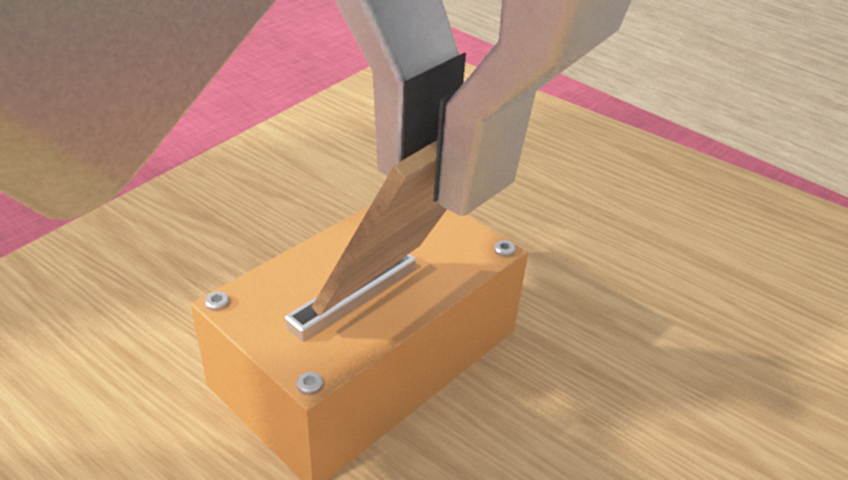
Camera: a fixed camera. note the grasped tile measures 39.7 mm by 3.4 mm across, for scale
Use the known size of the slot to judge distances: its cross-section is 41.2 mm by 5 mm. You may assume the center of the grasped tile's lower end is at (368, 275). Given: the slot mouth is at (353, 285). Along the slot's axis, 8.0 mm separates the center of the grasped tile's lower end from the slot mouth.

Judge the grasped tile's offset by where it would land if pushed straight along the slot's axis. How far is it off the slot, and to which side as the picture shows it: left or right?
4.2 mm to the right
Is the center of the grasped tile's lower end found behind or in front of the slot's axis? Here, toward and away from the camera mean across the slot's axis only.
In front
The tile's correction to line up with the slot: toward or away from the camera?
Away
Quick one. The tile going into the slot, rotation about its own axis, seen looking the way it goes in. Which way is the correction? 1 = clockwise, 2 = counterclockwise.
1
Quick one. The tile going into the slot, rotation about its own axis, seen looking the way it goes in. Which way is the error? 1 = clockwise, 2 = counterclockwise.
2
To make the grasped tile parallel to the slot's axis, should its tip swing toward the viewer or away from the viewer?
Toward
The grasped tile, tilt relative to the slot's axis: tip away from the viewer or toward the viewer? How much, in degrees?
19 degrees away
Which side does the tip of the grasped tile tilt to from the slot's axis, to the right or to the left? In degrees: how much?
18 degrees left
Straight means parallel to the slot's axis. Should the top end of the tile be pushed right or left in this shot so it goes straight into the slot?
Left.
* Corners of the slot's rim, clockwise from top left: (291, 315), (398, 250), (410, 257), (302, 325)
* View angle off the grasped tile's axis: 34 degrees
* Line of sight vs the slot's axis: 47 degrees
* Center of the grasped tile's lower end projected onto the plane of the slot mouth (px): (368, 295)
